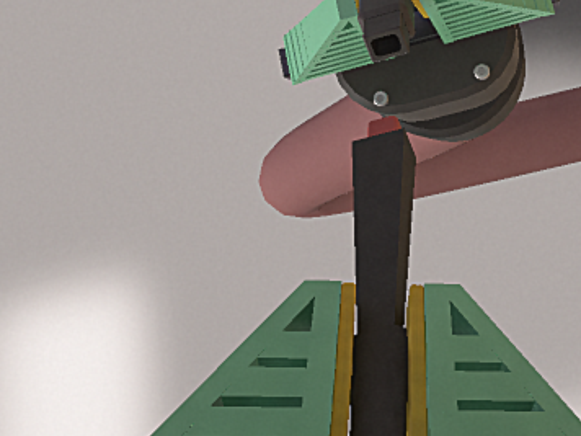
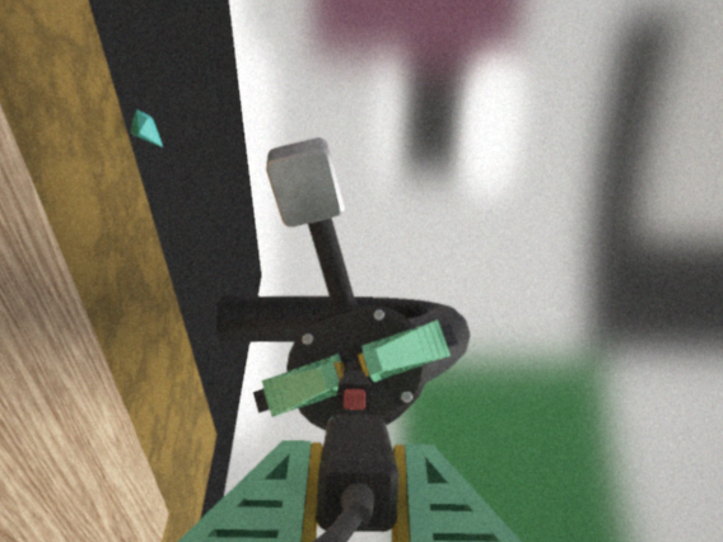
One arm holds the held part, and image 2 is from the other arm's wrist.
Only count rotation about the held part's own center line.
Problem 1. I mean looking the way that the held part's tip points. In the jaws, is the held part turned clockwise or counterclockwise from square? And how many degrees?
21 degrees counterclockwise
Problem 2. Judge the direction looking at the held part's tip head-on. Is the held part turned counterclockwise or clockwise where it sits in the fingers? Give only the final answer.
clockwise
